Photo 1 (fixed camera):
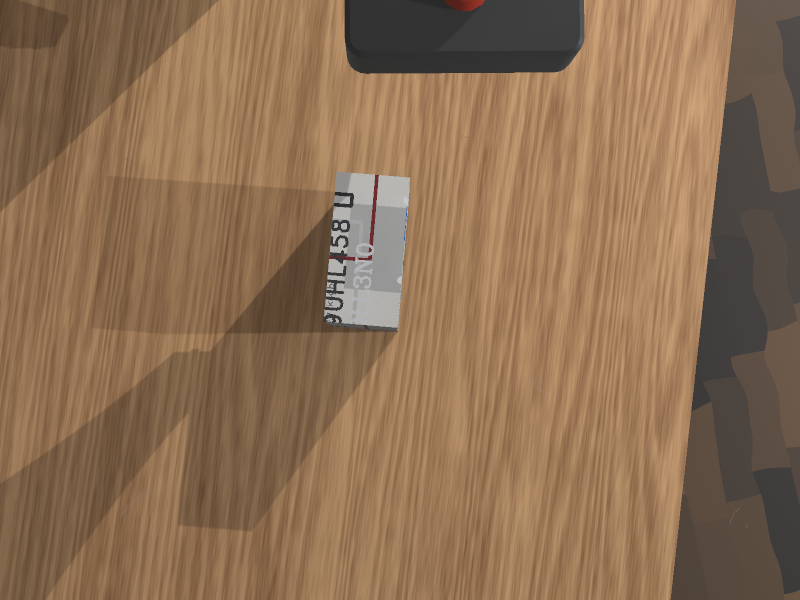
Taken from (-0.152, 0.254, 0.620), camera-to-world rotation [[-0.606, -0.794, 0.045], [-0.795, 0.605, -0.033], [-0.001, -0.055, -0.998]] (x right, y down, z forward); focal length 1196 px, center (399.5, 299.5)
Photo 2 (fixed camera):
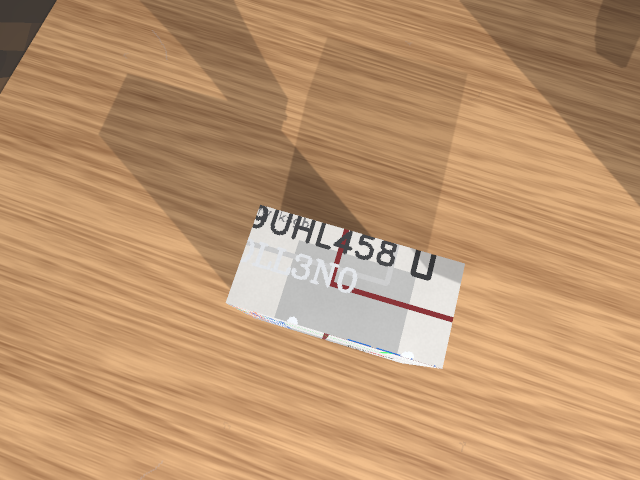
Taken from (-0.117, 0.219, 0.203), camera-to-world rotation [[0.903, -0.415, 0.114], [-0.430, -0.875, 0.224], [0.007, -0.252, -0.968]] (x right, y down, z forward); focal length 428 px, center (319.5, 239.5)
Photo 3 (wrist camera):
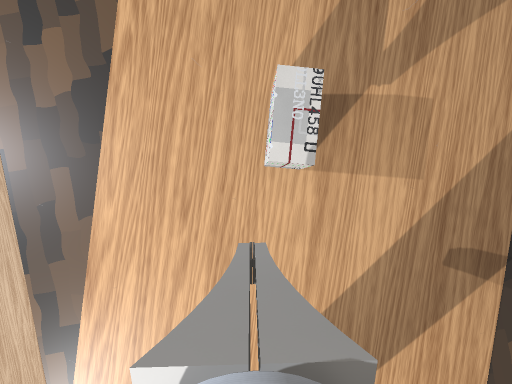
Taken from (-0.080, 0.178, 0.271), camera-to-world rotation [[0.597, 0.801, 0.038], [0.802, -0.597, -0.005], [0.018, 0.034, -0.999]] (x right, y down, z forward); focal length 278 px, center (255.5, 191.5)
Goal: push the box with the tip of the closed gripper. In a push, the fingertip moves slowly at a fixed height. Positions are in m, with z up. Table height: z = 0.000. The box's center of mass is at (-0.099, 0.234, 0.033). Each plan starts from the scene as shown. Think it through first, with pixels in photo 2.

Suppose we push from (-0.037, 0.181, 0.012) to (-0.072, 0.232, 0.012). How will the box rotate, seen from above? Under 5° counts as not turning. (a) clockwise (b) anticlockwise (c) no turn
Center of mass: (341, 295)
Path: (521, 350) to (395, 280)
Looking along the push, its line passes 0.021 m right of the center of mass.
Pushing on the right turns it counterclockwise.
Answer: b

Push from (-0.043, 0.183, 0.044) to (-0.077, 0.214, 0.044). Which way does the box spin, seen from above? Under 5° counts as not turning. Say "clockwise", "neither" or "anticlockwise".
Center of mass: (341, 295)
Path: (545, 352) to (422, 315)
The line of the push goes through the center of mass.
That leaves almost no lever to turn it.
Answer: neither

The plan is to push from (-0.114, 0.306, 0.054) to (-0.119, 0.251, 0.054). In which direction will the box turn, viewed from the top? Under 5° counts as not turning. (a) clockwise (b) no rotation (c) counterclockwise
Center of mass: (341, 295)
Path: (227, 135) to (272, 268)
Looking along the push, its line passes 0.022 m right of the center of mass.
Pushing on the right turns it counterclockwise.
Answer: c
